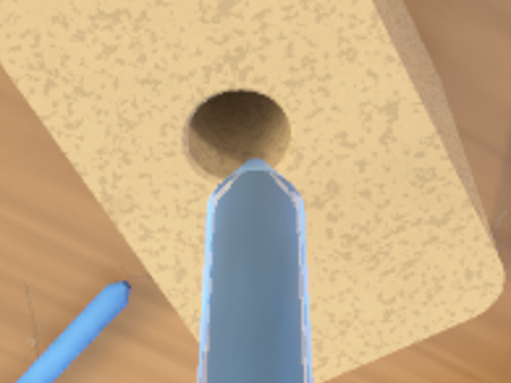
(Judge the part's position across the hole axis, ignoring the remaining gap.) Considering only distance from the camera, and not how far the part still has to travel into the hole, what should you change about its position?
Move it farther from the camera

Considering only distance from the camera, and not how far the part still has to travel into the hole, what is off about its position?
It is too close to the camera

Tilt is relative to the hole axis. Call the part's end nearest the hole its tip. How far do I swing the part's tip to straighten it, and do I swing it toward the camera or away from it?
2°, toward the camera

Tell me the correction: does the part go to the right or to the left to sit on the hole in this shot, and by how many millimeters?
To the left, 1.5 millimeters

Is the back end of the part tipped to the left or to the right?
left
